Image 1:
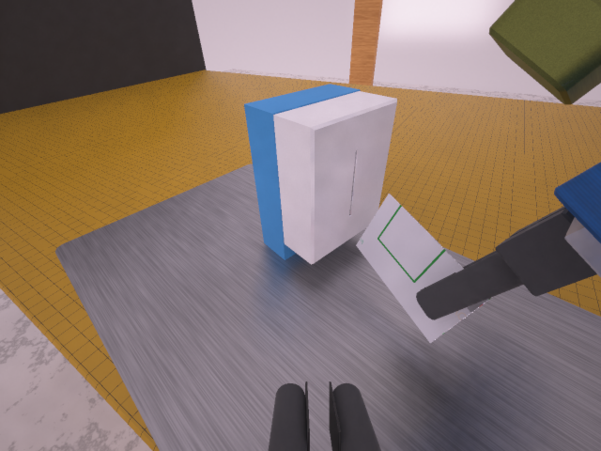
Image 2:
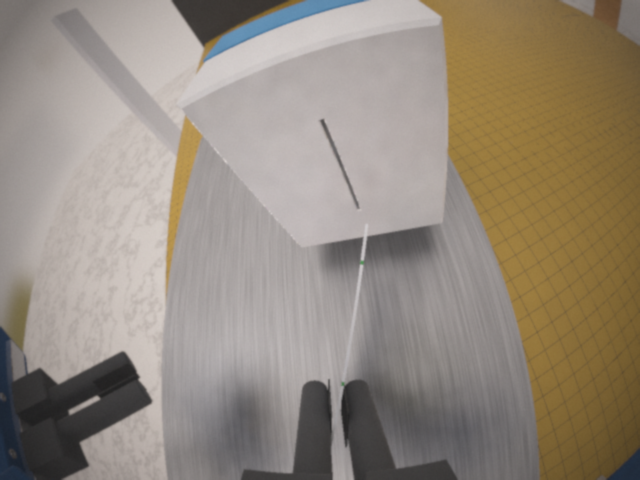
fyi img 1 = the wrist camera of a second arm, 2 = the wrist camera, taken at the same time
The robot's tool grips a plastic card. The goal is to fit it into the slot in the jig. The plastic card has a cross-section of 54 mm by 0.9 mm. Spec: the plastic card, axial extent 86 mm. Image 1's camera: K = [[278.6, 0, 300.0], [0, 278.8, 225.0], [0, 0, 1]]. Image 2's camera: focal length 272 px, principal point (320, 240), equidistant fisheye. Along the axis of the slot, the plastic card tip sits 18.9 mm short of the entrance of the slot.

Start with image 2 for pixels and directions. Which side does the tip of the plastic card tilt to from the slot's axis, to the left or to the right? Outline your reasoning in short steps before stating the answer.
Tip at (364, 241)
50 mm back along its center line: (346, 358)
If it were straight, that would be at (373, 362)
The difference has a component of 27.0 px to the left
At about 2.58 px/mm, that's 27.0 / 2.58 = 10.5 mm
Its tail end leans asin(10.5 / 50) = 12° that way, so its tip points to the right
So: right
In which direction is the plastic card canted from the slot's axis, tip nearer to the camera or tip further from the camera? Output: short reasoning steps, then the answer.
If it were straight, the plastic card would be seen about 62° from end-on
It's seen about 77° from end-on
Its tail end leans 77 - 62 = 15° further from the camera, so its tip points nearer to the camera
So: nearer
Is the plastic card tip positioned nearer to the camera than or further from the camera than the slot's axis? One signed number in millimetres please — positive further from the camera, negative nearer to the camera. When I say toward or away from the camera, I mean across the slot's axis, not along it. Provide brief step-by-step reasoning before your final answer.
Image 2: tip at (364, 241), slot at (344, 173)
Image 1: tip at (371, 221), slot at (353, 185)
Let g be the gap along the axis, d the offset away from image 2's camera, and s the offset to the right in image 2
s ≈ 5.4 mm
In image 2 it looks 29.3 mm out along the axis: 0.74 g + 0.67 d - 0.02 s = 29.3
In image 1 it looks 18.3 mm across the axis (down is positive): 0.9 d - 0.43 s = 18.3
Solving: g = 19.0 mm, d = 22.9 mm
So: 22.9
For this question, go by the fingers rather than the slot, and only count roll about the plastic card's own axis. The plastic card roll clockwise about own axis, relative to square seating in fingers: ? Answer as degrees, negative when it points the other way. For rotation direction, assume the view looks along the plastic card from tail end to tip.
-8
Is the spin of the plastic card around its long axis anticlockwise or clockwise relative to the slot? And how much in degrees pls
13° clockwise
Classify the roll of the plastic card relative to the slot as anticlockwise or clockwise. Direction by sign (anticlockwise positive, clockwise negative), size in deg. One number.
-13
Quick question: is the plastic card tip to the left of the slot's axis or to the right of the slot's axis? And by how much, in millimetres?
5.4 mm right
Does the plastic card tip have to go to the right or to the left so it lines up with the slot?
left
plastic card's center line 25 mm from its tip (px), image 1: (392, 245)
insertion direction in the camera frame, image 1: [-0.66, -0.44, 0.60]
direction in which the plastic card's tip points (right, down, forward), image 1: [-0.44, -0.69, 0.57]
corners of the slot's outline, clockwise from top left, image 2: (320, 122), (324, 121), (360, 208), (357, 209)
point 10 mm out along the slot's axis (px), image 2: (345, 192)
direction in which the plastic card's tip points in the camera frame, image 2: [0.16, -0.97, 0.20]
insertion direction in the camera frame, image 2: [-0.01, -0.88, 0.48]
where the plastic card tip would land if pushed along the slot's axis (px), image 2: (360, 205)
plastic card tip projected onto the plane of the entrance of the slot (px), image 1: (351, 211)
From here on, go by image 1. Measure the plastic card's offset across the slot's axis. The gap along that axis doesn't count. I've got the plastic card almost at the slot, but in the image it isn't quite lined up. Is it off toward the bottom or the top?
bottom
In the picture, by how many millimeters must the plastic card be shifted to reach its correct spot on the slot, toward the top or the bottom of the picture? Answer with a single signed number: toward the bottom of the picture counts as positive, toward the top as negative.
-17.6 mm
